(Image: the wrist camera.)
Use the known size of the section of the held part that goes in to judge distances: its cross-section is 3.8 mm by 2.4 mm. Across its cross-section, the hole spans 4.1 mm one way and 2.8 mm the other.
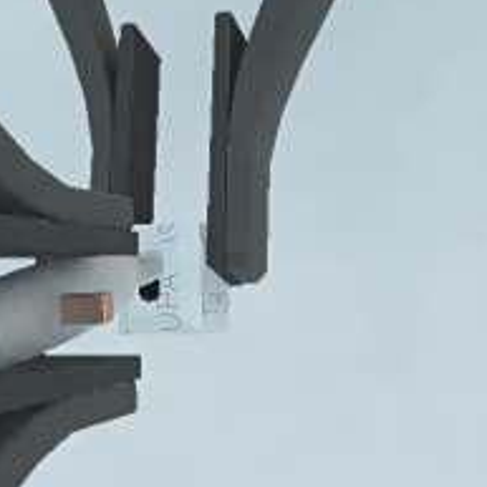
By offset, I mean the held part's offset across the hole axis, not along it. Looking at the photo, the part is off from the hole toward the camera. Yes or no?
Yes
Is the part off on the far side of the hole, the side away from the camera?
No
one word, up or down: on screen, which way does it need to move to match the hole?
down
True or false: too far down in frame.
False
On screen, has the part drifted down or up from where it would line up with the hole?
Up
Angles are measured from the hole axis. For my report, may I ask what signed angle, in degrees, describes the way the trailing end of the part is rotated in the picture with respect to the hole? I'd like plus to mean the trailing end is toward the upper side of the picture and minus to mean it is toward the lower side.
-7°
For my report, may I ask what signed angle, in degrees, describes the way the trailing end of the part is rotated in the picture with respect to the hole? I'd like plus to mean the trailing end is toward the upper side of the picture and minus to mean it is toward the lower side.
-7°
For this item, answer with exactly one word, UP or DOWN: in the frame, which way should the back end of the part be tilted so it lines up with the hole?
UP
